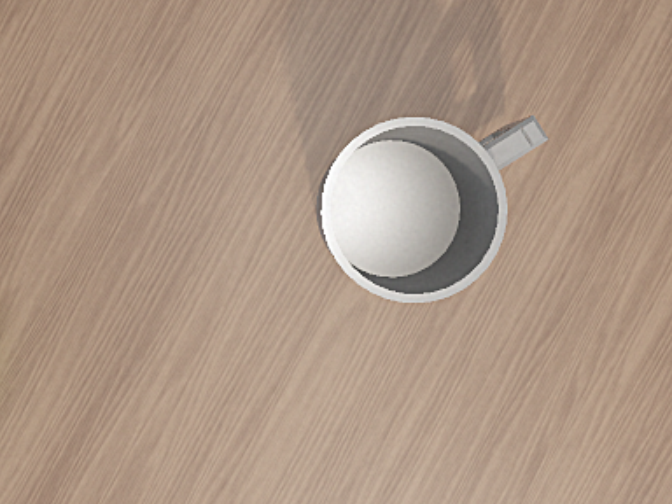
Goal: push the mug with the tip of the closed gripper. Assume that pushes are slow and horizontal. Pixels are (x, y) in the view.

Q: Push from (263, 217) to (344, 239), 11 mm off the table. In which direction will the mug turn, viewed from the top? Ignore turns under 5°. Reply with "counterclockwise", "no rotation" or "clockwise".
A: counterclockwise
